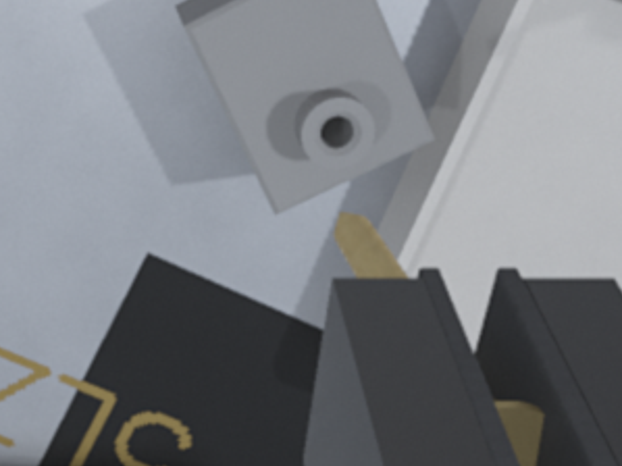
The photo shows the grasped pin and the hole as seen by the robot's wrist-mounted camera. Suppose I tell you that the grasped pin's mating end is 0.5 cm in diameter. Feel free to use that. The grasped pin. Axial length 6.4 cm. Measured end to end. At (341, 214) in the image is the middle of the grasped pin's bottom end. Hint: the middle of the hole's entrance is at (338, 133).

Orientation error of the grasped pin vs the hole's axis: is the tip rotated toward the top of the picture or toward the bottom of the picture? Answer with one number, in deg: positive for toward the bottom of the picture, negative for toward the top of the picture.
0

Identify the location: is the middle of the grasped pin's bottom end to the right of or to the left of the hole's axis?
Left

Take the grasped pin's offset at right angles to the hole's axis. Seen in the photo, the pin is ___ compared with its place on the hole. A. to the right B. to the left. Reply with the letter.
B

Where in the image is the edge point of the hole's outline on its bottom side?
(336, 150)

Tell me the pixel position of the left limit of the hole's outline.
(321, 133)

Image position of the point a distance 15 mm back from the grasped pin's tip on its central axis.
(366, 253)

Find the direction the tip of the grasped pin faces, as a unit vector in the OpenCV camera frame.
[0.00, -0.36, 0.93]

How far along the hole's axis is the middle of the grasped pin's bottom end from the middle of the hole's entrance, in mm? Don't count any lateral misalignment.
44.2 mm

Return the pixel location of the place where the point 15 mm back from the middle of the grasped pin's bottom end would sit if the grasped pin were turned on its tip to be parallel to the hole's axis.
(366, 253)

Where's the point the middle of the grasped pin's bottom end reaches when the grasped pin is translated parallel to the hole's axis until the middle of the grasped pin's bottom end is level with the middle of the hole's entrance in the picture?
(290, 133)

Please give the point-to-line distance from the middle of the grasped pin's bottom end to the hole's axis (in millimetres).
8.4
